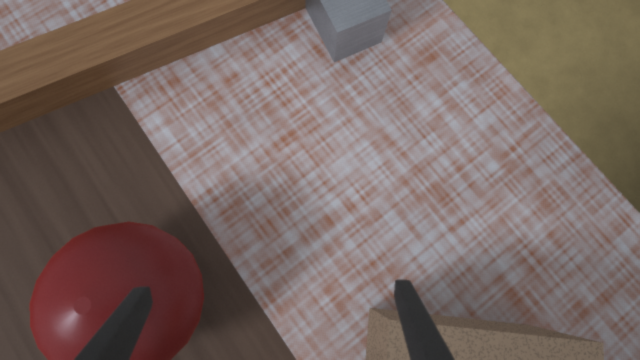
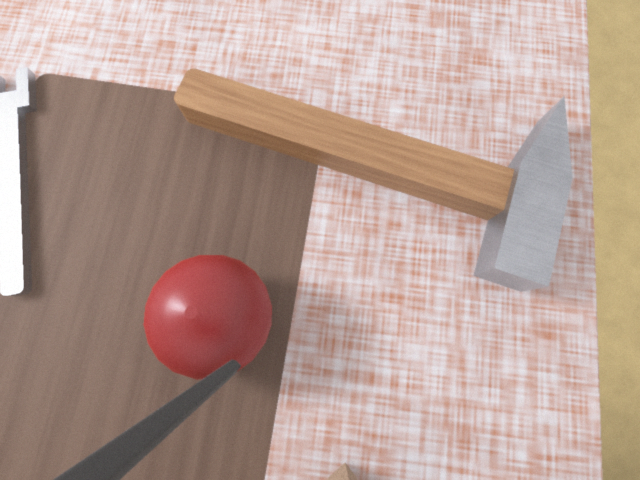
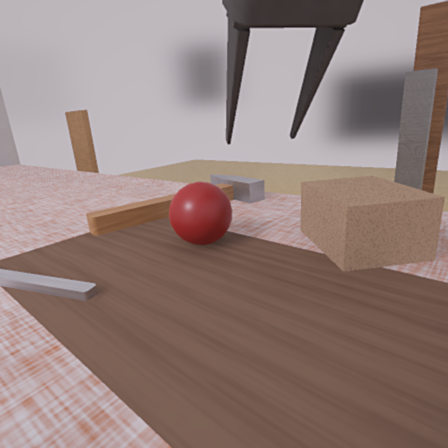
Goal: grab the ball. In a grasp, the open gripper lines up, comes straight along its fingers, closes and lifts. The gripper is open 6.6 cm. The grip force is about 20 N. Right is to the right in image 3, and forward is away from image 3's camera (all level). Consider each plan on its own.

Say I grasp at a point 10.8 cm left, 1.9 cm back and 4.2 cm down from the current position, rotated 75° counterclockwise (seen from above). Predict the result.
The fingers miss it, and close on air.

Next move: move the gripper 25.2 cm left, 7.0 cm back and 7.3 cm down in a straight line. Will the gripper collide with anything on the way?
No

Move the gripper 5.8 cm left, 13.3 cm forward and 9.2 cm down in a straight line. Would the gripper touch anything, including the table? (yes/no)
yes

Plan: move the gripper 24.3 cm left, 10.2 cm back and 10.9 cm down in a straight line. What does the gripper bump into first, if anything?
The ball

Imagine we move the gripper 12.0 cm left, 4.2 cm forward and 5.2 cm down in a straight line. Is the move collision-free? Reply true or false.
true
